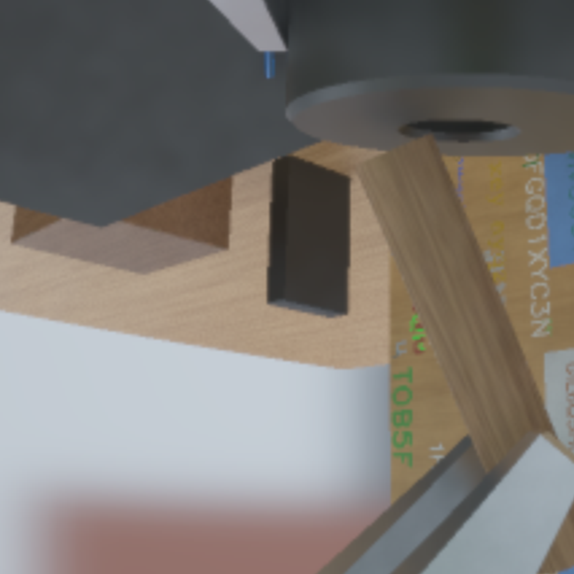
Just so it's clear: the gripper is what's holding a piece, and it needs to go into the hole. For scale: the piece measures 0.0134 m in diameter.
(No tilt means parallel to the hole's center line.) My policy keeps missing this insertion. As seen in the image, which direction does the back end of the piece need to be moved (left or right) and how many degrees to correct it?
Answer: Left, 24 degrees

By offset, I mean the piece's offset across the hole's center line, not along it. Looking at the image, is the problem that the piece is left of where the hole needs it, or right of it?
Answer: It's left of it.

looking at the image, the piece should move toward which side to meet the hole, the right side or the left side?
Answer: the right side

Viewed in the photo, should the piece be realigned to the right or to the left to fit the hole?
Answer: Right

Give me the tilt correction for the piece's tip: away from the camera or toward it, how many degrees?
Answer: Away from the camera, 10°

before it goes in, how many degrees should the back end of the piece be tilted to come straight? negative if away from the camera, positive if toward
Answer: +10°

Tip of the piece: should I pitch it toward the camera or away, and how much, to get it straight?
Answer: Away, 10°
